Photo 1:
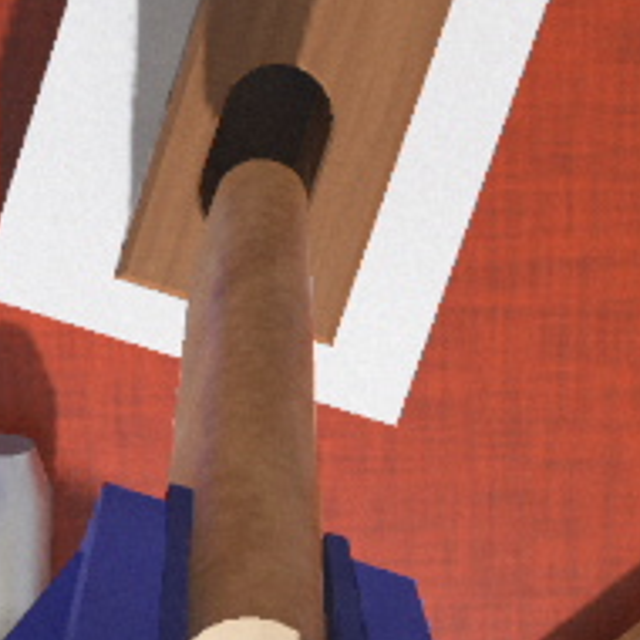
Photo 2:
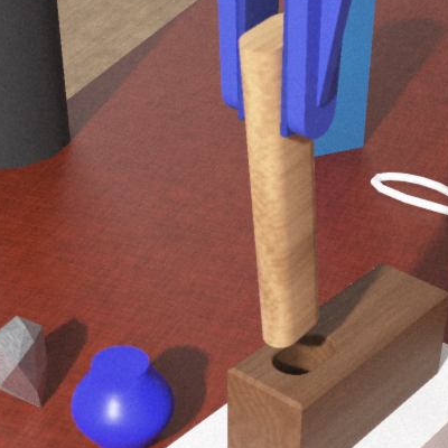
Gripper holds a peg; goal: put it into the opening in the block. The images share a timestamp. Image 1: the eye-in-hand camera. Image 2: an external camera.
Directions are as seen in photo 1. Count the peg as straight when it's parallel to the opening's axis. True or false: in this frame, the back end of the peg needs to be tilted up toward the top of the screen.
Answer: True
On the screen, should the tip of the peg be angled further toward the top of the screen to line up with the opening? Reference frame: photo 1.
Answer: No
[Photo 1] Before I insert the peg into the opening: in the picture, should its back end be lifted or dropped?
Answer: Lifted
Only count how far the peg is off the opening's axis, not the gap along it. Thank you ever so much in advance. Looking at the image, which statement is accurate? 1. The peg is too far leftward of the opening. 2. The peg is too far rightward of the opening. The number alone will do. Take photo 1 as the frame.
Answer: 1
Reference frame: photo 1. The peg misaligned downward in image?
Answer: Yes
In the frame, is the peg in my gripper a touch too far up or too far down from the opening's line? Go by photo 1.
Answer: down
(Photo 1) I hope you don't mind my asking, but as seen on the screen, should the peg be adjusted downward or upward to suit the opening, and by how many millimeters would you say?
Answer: Upward, 6.5 mm
